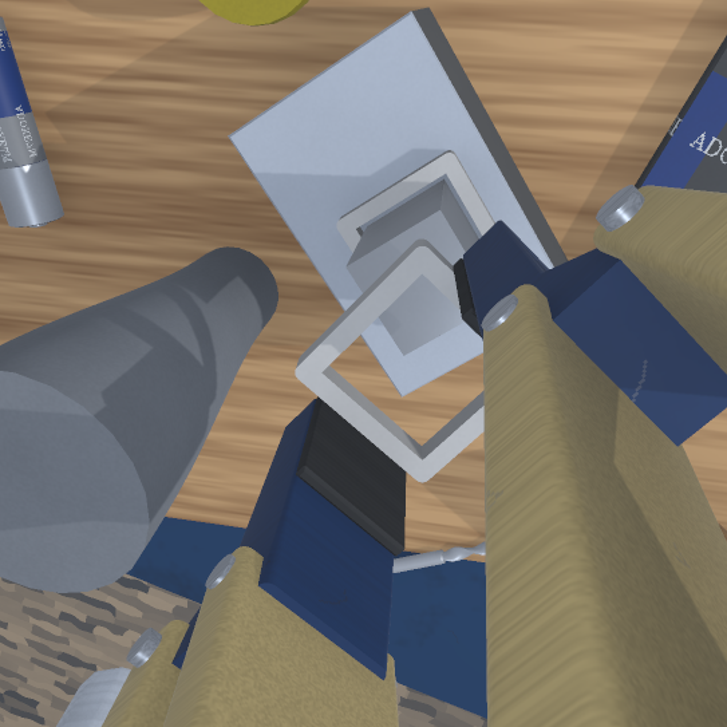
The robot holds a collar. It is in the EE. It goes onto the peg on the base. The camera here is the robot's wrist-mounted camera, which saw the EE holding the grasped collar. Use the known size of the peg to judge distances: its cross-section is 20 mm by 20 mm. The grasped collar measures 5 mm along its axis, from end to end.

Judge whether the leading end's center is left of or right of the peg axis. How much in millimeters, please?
Right, 1.9 mm

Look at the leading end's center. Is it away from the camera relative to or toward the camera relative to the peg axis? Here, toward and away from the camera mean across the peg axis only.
Away

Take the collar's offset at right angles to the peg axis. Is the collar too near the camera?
No

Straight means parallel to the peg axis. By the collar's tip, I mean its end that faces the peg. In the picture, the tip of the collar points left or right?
left

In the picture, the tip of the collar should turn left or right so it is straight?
right

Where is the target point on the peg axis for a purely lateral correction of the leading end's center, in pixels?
(416, 315)

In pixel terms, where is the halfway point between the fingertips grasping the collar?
(428, 368)

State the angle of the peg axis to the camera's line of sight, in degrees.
16°

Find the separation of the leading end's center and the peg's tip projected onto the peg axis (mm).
17.6 mm

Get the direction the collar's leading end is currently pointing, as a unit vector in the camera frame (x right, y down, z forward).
[-0.02, -0.40, 0.92]

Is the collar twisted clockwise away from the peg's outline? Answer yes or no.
No

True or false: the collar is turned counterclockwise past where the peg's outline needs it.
True

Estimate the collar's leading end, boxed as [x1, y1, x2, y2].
[294, 234, 547, 470]

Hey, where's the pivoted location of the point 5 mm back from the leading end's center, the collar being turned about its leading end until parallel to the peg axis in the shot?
(420, 371)

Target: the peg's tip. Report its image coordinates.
(421, 285)

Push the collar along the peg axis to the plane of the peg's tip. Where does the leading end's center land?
(425, 326)

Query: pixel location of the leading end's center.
(421, 360)

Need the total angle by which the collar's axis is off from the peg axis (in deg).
4°
